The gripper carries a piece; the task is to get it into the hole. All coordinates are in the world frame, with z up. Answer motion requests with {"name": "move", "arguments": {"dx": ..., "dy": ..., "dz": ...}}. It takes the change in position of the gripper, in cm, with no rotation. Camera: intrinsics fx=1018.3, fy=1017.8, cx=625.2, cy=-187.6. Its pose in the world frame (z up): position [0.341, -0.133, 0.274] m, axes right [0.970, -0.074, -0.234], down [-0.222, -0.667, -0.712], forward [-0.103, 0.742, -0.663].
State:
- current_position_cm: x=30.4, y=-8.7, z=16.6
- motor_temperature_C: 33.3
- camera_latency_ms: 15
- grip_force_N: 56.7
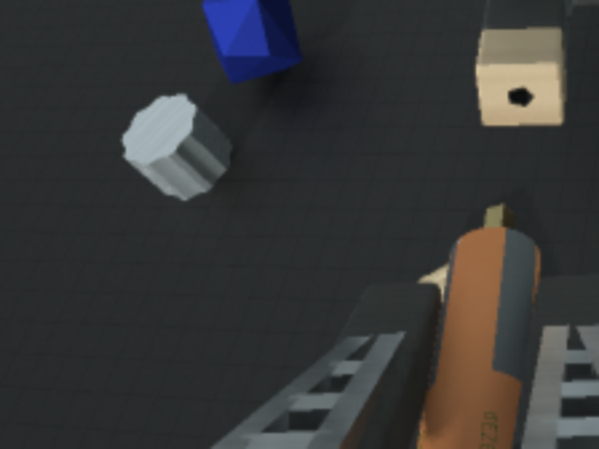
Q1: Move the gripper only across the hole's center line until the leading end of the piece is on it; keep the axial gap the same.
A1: {"name": "move", "arguments": {"dx": -0.1, "dy": -0.1, "dz": -0.4}}
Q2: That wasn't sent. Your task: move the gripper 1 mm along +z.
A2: {"name": "move", "arguments": {"dx": 0.0, "dy": 0.0, "dz": 0.1}}
